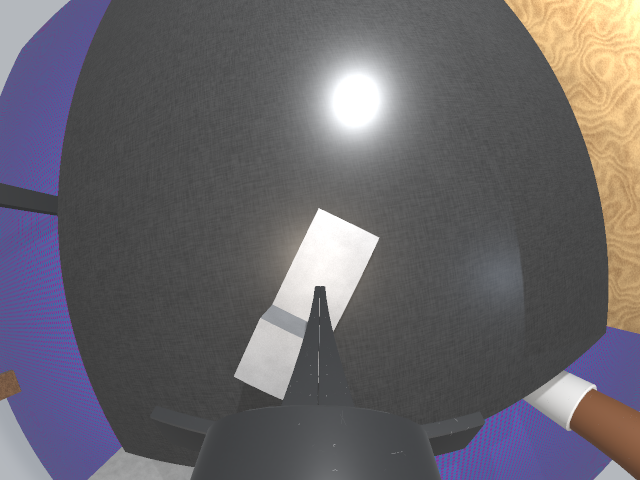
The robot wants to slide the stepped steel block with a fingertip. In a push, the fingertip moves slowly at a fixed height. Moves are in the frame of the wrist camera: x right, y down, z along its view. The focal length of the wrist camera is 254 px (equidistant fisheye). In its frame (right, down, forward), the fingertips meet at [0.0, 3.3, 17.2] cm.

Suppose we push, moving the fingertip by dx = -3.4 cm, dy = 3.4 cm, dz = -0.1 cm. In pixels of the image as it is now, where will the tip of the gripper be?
[273, 334]

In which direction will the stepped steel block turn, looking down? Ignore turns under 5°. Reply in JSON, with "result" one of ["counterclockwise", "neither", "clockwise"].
{"result": "counterclockwise"}

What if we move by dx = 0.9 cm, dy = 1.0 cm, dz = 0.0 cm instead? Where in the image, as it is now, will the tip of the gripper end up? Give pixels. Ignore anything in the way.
[332, 301]

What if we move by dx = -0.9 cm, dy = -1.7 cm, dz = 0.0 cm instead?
[307, 263]
